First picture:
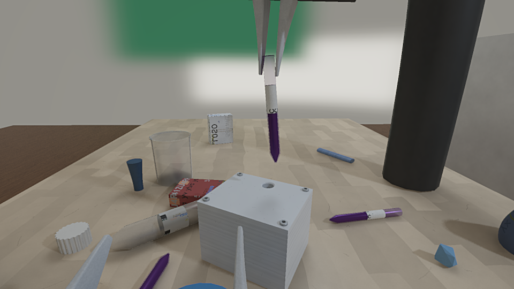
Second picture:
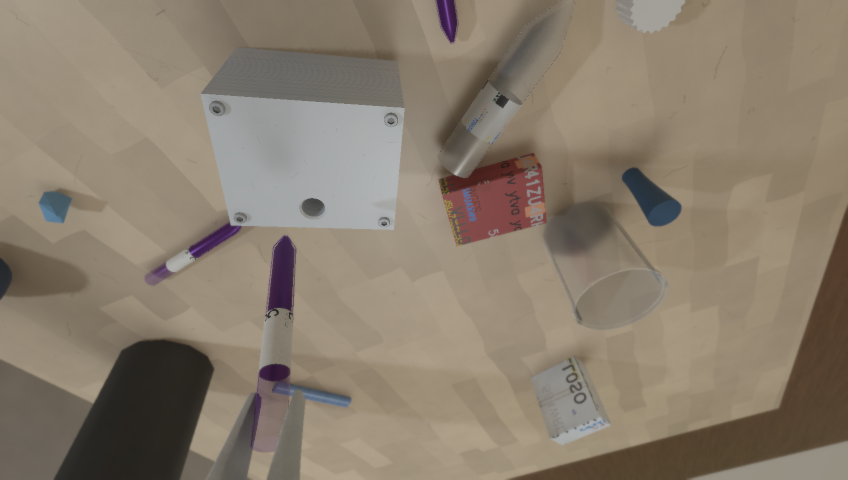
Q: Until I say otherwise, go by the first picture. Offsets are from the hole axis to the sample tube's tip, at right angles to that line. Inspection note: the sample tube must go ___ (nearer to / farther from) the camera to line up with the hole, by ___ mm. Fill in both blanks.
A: Farther from, 7 mm
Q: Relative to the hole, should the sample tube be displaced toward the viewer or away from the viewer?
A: Away from the viewer
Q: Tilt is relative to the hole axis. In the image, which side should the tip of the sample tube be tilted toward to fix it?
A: Left
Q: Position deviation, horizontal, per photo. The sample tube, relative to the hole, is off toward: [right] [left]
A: Right
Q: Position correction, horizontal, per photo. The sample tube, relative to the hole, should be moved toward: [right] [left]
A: Left
